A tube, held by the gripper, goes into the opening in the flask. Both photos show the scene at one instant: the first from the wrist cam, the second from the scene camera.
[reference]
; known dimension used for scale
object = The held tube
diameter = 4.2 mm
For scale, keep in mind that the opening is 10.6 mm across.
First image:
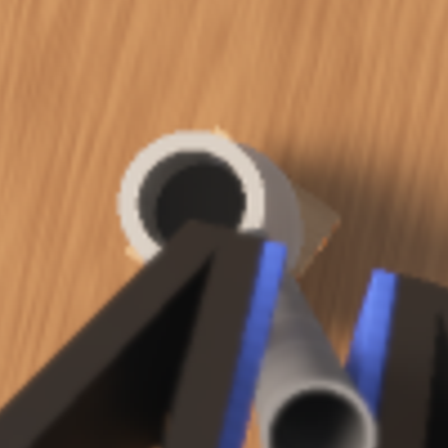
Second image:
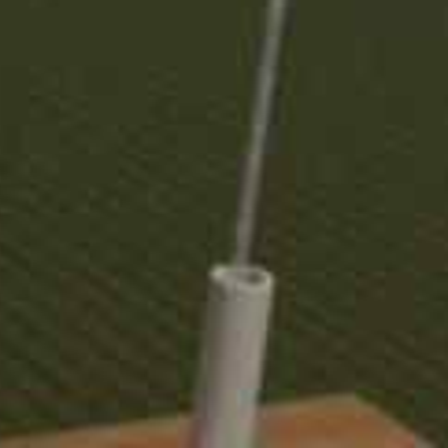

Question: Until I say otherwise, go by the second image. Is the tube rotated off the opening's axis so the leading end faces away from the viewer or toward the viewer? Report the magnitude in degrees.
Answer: Toward, 4°
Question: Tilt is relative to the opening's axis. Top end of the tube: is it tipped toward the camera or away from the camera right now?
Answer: away
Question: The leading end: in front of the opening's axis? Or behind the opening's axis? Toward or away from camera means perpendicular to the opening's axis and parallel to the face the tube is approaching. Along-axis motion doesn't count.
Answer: Behind
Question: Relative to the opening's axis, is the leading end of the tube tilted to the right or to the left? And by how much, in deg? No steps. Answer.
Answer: 0°
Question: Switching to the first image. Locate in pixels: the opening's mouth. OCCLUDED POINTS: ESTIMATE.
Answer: [192, 203]
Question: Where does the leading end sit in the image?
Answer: [253, 248]
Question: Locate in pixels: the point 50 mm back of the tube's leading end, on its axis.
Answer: [261, 274]
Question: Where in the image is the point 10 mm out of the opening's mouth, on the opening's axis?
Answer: [187, 199]
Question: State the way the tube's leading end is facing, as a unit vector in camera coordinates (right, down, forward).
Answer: [-0.16, 0.03, 0.99]
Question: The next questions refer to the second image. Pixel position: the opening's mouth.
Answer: [242, 276]
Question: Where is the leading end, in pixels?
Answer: [236, 263]
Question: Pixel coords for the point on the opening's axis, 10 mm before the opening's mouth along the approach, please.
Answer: [248, 235]
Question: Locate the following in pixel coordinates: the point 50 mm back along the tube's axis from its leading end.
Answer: [267, 53]
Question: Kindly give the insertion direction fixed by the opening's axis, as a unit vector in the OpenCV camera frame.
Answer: [-0.12, 0.99, 0.10]
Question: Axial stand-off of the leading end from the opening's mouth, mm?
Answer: 0.3 mm
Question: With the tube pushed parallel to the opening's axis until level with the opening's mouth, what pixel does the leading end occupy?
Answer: [236, 265]
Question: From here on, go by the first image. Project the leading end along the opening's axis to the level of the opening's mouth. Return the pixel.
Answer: [253, 248]
